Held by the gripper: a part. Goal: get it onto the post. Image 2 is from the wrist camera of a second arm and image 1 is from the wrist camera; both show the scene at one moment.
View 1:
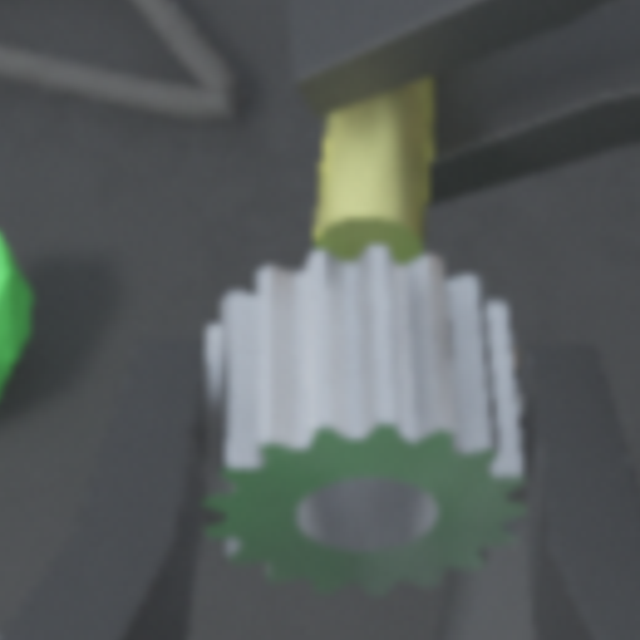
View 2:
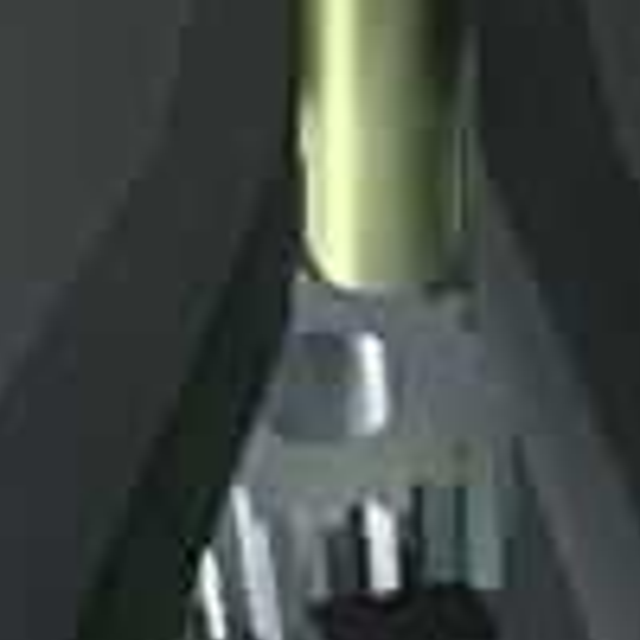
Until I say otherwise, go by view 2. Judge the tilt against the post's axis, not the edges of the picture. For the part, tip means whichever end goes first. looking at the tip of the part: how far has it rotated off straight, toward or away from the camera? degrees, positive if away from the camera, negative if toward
+5°
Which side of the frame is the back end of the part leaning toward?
Right
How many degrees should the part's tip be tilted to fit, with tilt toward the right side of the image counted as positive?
3°
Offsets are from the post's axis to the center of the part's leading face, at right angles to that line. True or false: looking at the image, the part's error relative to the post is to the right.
False
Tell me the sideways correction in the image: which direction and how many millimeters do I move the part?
Right, 4 mm
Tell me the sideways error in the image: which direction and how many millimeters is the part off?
Left, 4 mm
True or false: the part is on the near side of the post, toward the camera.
True
